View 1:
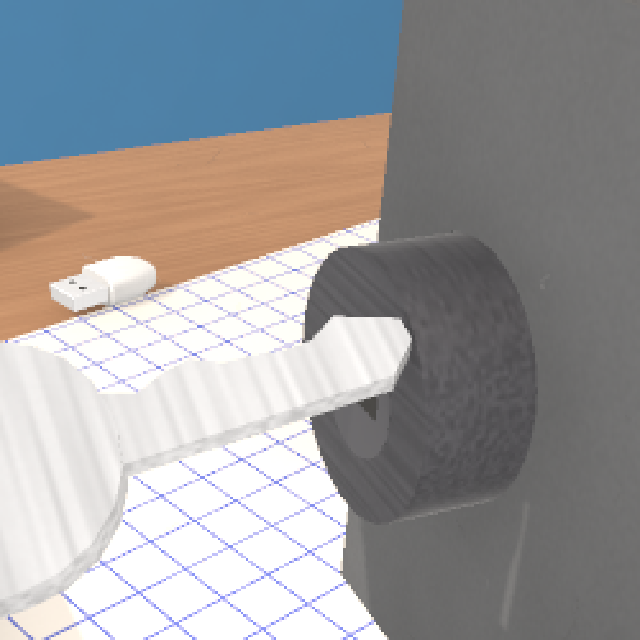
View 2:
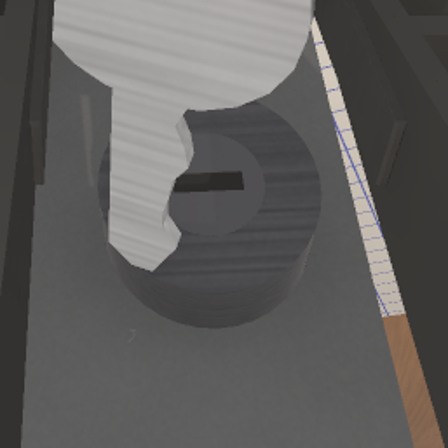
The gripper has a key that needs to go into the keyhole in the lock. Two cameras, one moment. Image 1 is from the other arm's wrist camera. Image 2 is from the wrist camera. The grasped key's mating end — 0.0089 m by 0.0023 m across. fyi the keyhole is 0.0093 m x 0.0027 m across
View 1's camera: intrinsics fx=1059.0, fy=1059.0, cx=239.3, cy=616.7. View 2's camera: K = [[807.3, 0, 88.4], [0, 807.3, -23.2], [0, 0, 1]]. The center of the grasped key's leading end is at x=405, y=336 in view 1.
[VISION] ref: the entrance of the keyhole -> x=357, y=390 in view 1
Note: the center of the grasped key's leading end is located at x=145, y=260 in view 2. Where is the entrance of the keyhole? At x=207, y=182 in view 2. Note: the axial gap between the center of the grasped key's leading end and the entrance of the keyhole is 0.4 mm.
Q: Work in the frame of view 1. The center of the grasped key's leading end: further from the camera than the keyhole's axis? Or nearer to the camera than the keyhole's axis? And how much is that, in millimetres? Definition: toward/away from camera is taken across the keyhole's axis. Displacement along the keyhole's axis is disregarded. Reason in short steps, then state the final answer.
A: View 1: leading end at x=405, y=336, keyhole at x=357, y=390
View 2: leading end at x=145, y=260, keyhole at x=207, y=182
Let g be the gap along the axis, d the offset away from view 1's camera, and s the offset downward in view 1
s ≈ -4.4 mm
In view 1 it looks -5.1 mm out along the axis: 0.91 g + 0.42 d + 0.01 s = -5.1
In view 2 it looks -7.2 mm across the axis (right is positive): 0.77 d - 0.64 s = -7.2
Solving: g = 0.4 mm, d = -13.0 mm
Final answer: Nearer, 13.0 mm

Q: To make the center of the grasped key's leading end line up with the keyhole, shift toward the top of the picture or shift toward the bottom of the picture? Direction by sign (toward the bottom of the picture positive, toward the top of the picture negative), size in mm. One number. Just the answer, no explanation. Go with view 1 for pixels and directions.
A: 4.4

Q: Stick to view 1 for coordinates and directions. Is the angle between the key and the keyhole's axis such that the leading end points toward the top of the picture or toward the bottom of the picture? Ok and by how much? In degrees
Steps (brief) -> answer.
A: Leading end at x=405, y=336
30 mm back along its center line: x=103, y=435
If it were straight, that would be at x=98, y=387
The difference has a component of 48.4 px toward the bottom of the picture
At about 11.39 px/mm, that's 48.4 / 11.39 = 4.2 mm
Its tail end leans asin(4.2 / 30) = 8° that way, so its leading end points toward the top of the picture
Final answer: Up, 8 degrees

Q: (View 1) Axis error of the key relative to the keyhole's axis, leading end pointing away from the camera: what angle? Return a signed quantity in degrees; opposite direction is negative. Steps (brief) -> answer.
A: If it were straight, the key would be seen about 62° from end-on
It's seen about 73° from end-on
Its tail end leans 73 - 62 = 11° further from the camera, so its leading end points nearer to the camera
Final answer: -11

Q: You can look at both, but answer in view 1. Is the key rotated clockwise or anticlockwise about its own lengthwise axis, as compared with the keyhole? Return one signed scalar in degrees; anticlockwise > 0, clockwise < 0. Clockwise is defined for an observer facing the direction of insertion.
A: -22
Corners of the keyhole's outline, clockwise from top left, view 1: x=340, y=359, x=378, y=399, x=375, y=422, x=338, y=381
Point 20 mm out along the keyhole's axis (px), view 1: x=180, y=421
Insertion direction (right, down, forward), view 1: [0.93, -0.22, 0.28]
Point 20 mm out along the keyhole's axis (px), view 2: x=212, y=98
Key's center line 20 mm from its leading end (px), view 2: x=152, y=149
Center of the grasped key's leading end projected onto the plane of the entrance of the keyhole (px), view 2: x=145, y=261
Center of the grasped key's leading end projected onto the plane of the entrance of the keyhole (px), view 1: x=409, y=336

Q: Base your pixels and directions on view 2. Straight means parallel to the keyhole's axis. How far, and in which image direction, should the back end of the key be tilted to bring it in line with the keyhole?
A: 4° to the left

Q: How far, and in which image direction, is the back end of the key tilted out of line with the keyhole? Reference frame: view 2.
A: 4° to the right
